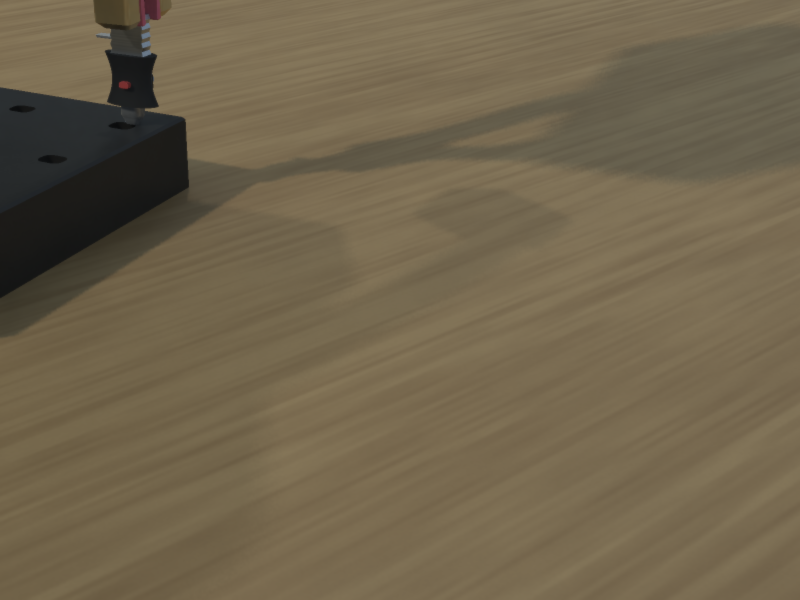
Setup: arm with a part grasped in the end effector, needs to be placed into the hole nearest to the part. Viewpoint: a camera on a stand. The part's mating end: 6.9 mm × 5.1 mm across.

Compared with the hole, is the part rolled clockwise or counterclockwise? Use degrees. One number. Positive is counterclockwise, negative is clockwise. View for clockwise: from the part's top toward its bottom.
3
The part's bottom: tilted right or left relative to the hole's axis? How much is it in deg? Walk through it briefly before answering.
Bottom at [133, 123]
20 mm back along its center line: [131, 57]
If it were straight, that would be at [128, 58]
The difference has a component of 2.2 px right
At about 3.45 px/mm, that's 2.2 / 3.45 = 0.6 mm
Its top leans asin(0.6 / 20) = 2° that way, so its bottom points left
Answer: Left, 2 deg
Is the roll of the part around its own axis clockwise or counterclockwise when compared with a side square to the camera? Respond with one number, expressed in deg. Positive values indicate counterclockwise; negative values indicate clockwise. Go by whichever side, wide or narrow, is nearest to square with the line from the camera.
-32
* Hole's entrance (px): [122, 125]
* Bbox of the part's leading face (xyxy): [126, 121, 140, 124]
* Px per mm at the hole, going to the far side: 1.0
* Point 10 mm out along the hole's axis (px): [119, 93]
